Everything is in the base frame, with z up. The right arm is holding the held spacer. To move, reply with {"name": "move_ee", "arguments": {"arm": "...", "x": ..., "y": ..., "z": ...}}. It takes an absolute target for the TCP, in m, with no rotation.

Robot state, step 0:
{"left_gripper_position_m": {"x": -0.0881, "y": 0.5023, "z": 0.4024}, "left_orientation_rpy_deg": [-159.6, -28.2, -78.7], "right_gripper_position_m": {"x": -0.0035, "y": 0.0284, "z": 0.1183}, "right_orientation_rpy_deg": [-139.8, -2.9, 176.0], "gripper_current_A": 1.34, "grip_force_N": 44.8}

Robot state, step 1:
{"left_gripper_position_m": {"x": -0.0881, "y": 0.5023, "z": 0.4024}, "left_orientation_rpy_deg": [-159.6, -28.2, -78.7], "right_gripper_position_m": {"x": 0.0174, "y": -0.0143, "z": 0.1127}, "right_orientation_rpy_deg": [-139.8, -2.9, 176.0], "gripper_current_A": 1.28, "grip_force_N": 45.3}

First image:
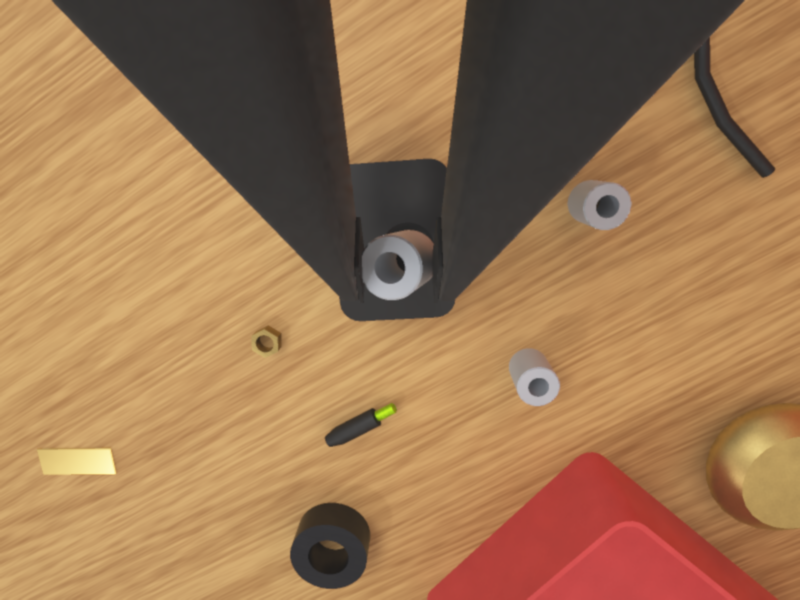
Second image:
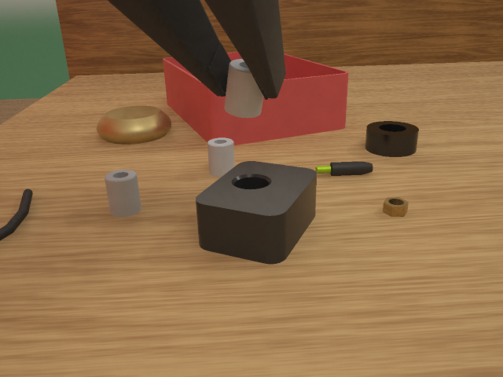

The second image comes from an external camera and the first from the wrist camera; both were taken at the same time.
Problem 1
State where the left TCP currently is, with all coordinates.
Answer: {"x": -0.0881, "y": 0.5023, "z": 0.4024}
